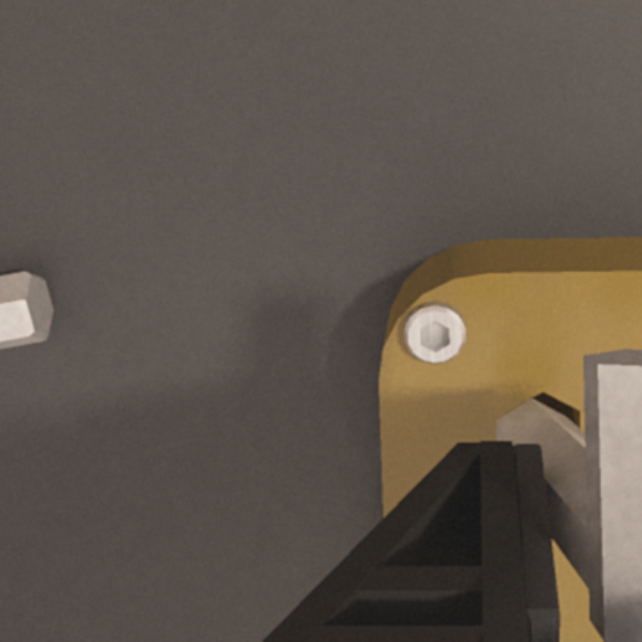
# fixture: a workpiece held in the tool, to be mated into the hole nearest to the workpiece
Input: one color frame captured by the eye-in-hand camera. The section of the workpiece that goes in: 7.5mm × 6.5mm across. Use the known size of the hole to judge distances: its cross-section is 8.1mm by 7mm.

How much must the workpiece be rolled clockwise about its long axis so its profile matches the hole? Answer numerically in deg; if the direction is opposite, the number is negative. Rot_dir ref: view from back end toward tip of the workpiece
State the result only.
-0.9
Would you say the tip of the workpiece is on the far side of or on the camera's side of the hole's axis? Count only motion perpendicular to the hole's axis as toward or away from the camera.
Camera's side
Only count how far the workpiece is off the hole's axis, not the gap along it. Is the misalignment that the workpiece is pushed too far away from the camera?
No
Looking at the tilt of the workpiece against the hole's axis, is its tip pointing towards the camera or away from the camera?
Away
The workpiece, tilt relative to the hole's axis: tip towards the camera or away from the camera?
Away
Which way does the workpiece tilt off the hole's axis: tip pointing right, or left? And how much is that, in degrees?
10.3° left
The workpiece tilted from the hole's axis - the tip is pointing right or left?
Left
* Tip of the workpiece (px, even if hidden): (531, 439)
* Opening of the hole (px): (543, 430)
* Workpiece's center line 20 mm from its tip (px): (584, 497)
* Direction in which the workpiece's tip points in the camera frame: [-0.15, 0.05, 0.99]
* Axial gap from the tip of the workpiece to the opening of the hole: 6.6 mm
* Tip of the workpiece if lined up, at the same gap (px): (547, 464)
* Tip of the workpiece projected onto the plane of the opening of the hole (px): (528, 406)
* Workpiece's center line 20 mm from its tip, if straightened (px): (543, 566)
